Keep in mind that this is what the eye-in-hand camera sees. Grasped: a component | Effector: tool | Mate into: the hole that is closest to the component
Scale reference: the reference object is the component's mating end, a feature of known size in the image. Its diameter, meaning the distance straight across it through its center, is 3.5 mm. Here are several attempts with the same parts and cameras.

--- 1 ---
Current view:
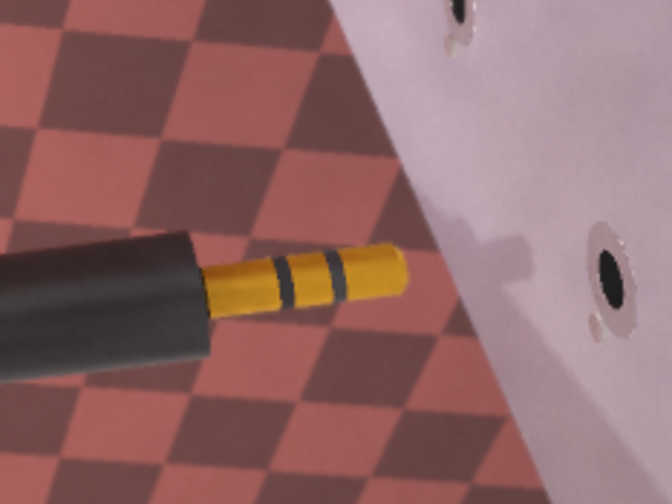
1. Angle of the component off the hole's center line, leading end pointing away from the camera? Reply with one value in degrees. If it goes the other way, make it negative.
-2

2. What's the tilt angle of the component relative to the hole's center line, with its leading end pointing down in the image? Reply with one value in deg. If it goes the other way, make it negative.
-2

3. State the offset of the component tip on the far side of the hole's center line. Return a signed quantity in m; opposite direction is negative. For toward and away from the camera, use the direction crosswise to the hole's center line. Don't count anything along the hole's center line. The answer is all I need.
+0.0020

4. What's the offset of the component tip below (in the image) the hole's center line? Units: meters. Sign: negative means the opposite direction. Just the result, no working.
-0.0021
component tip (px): (402, 267)
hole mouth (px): (611, 279)

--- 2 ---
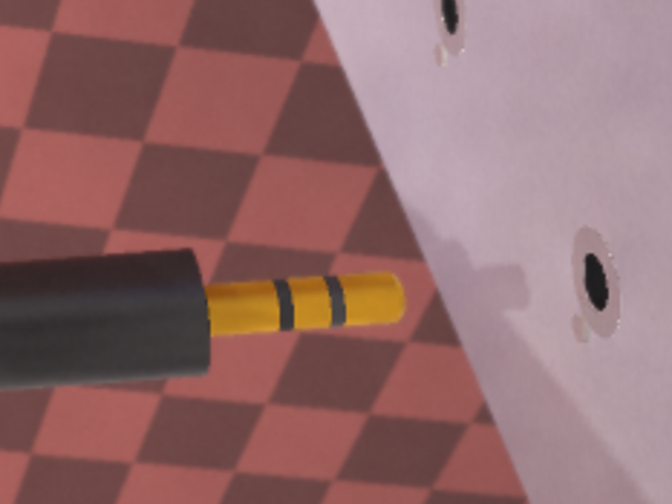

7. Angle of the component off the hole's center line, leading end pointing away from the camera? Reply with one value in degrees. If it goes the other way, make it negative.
0

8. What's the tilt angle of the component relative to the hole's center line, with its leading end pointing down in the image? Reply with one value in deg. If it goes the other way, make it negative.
0

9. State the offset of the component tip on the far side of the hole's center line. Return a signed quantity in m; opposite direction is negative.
0.0000

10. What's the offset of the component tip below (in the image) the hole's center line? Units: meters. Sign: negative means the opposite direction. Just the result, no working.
0.0000
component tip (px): (399, 296)
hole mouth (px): (595, 281)

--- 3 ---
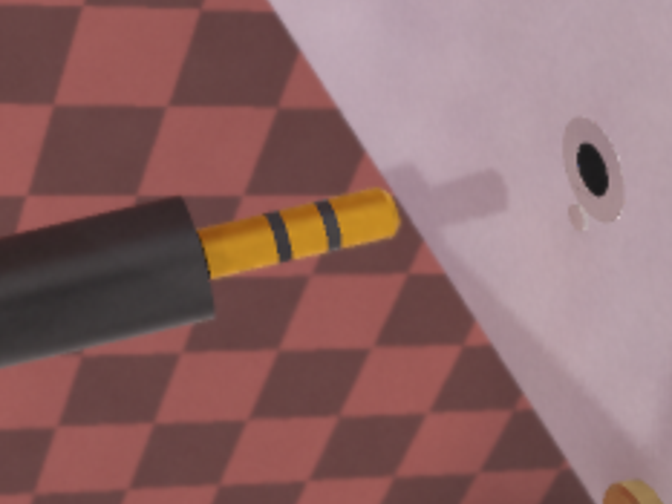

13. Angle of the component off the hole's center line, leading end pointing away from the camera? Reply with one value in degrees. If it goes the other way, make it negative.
-8

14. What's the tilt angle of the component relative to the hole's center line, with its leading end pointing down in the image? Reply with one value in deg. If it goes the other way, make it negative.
-2

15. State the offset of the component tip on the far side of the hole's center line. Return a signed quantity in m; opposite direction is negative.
-0.0017
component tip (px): (392, 209)
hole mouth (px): (592, 169)

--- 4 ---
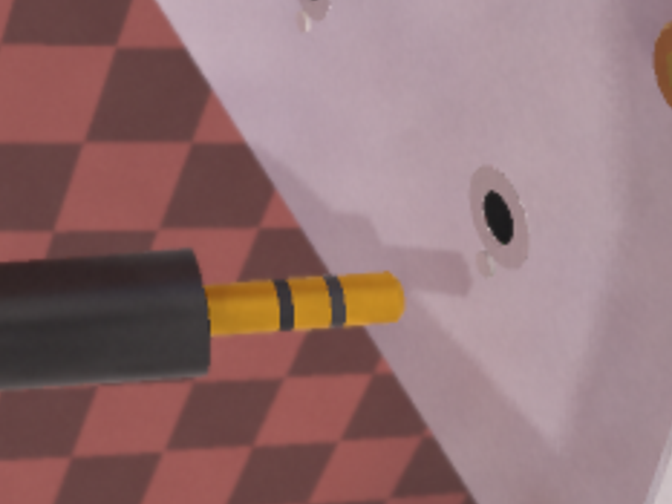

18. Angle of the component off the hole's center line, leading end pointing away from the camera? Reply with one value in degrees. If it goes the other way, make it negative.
-8

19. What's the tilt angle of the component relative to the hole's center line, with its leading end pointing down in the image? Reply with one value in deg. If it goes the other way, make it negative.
+8

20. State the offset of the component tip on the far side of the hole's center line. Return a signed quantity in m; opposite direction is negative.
-0.0031

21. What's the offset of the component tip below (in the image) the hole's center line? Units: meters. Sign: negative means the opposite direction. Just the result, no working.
+0.0038
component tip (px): (399, 296)
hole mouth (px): (498, 217)

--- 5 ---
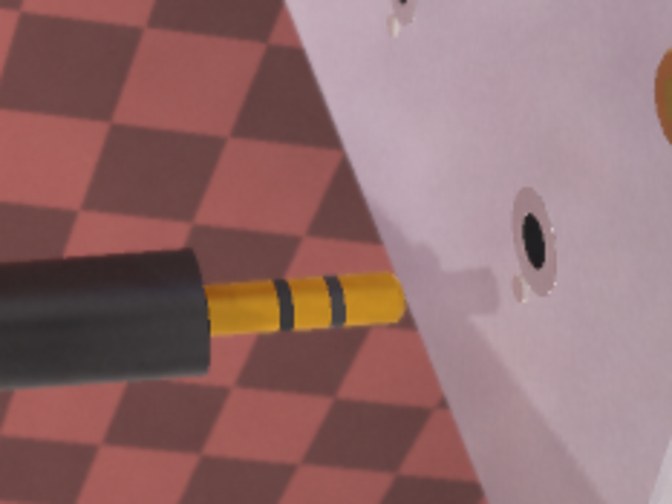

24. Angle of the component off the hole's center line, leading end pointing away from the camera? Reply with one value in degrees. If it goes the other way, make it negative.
-1

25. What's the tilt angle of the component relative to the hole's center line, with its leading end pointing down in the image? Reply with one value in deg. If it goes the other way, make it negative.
0

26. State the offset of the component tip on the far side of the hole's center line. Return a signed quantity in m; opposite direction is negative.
-0.0009

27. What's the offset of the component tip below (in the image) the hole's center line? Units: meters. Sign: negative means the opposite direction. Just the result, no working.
+0.0031
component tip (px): (399, 296)
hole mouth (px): (534, 241)

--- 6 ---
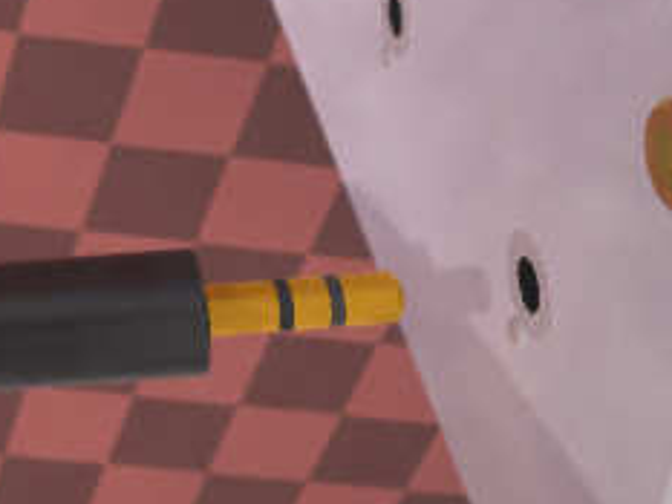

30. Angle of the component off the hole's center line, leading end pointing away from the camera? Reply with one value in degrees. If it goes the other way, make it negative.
0

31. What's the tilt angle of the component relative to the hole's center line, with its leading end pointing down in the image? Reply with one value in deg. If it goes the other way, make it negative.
0

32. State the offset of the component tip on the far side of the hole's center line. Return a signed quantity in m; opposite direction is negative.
+0.0001

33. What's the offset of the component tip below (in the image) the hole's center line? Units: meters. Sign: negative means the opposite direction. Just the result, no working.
+0.0001
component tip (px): (399, 296)
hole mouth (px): (528, 284)

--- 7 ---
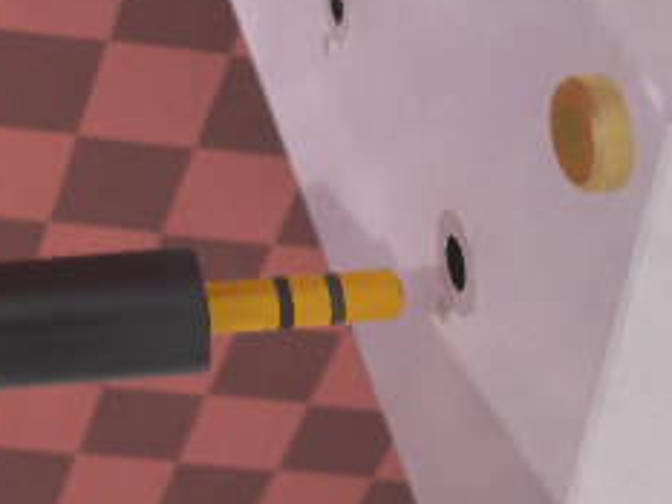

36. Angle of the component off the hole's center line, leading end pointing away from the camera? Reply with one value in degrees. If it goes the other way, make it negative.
0

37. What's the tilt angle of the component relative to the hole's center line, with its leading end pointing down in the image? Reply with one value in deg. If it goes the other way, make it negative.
0

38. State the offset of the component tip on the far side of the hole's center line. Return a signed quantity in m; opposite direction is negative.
-0.0021

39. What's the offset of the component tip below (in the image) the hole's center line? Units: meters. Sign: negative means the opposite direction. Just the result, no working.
+0.0017
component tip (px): (398, 293)
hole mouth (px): (456, 263)
